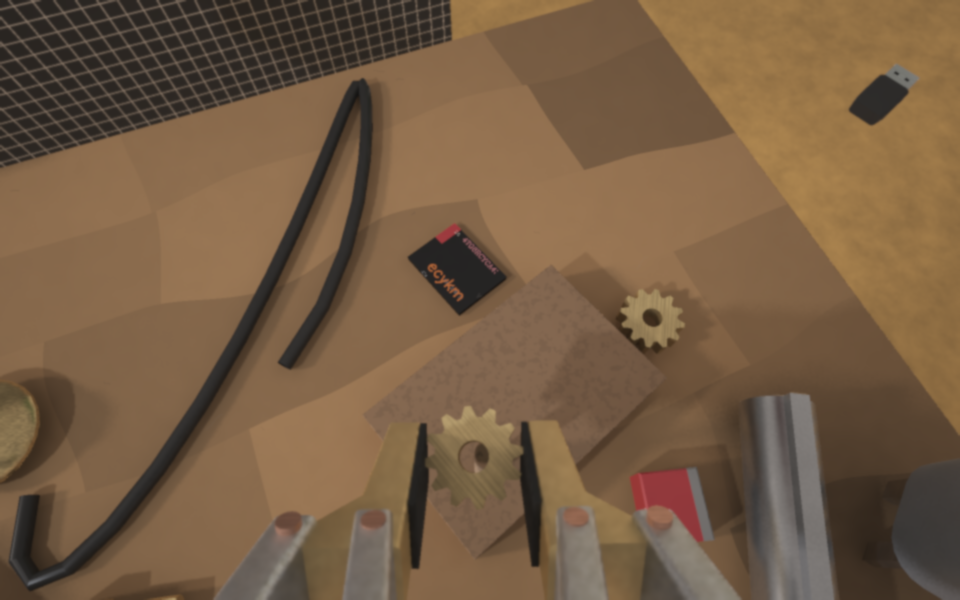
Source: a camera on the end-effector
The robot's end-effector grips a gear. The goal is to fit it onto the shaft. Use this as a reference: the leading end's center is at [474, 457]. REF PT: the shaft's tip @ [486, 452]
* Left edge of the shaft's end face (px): [474, 452]
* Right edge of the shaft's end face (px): [497, 452]
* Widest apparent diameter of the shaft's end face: 23 px
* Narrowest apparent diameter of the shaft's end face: 23 px
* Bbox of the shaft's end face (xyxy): [474, 440, 497, 464]
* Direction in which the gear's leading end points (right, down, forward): [0.04, 0.29, 0.96]
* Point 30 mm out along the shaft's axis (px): [488, 429]

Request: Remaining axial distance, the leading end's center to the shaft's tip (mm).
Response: Can't tell exactly from nearly end-on: about 0 to 14 mm. A look from the side would settle it.
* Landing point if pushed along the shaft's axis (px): [474, 459]

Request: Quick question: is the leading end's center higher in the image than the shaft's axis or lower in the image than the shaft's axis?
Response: Lower

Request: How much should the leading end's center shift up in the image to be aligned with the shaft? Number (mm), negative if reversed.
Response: 1.7

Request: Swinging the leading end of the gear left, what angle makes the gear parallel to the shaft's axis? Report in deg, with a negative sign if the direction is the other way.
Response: 2

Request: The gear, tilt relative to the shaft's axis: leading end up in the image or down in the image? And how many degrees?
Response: 7° up
